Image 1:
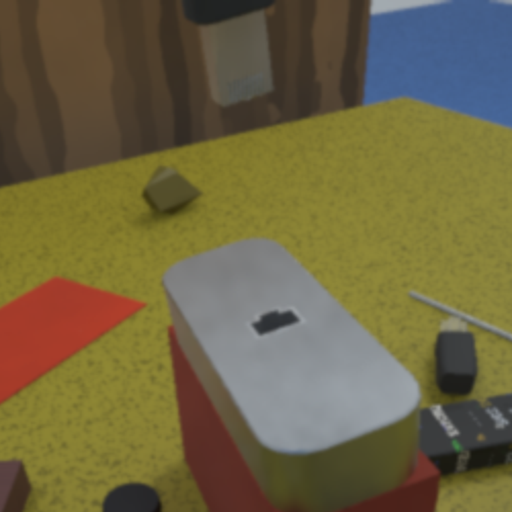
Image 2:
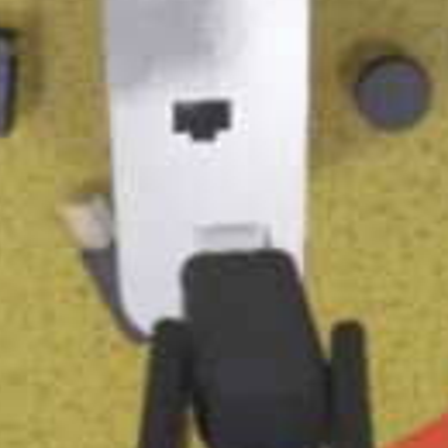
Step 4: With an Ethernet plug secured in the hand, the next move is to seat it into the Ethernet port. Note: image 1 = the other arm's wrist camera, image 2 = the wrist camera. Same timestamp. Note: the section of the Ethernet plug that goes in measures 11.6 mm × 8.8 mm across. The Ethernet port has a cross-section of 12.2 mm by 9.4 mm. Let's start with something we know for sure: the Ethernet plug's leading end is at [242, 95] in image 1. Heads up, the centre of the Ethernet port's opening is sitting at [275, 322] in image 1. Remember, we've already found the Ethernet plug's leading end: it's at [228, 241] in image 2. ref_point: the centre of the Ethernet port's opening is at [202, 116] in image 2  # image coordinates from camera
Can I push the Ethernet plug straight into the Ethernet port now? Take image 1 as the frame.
Yes. It's lined up and straight, so slide it straight in.
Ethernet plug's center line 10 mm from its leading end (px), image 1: [234, 41]
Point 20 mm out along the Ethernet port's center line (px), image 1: [265, 253]
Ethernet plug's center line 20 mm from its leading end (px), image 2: [242, 306]
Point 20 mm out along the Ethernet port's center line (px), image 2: [210, 153]
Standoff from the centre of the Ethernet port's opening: 55.9 mm
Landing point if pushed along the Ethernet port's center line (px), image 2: [203, 116]
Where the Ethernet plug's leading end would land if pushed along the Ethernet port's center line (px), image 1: [275, 322]
